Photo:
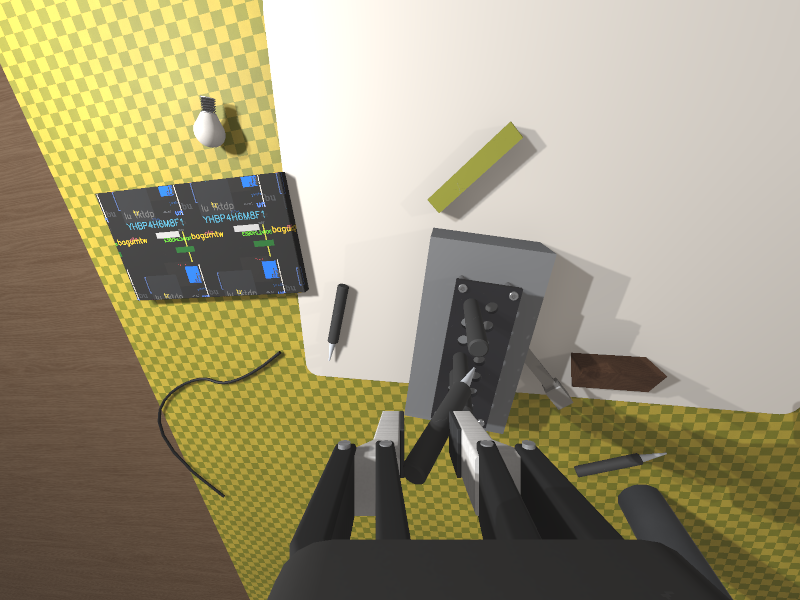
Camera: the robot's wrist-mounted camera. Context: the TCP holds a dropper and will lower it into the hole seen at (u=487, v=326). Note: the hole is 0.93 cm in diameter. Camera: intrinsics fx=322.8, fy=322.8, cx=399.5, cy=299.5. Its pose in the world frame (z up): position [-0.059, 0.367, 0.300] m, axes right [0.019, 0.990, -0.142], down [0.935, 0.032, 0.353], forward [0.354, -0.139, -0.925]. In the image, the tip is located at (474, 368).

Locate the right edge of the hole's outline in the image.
(493, 325)
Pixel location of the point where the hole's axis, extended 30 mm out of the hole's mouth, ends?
(492, 346)
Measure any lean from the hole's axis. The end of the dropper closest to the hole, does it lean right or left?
It leans right.
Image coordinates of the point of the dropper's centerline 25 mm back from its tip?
(462, 389)
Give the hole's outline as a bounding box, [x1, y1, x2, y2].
[481, 321, 493, 332]
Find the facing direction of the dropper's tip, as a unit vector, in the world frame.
[0.00, 0.35, -0.94]
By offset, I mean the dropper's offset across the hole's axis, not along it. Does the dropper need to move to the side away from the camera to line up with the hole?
No
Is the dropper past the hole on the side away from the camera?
Yes
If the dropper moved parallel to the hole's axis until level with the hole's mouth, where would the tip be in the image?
(470, 338)
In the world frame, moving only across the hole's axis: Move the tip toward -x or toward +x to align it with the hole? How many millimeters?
10 mm -x
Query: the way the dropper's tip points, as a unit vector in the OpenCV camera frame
[0.48, -0.32, 0.82]
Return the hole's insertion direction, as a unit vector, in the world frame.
[0.00, 0.00, -1.00]
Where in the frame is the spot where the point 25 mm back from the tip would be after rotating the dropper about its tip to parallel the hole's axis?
(477, 392)
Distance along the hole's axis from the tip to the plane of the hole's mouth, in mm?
42 mm
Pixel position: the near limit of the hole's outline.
(486, 321)
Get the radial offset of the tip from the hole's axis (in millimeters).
16
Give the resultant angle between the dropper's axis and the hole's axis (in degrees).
20
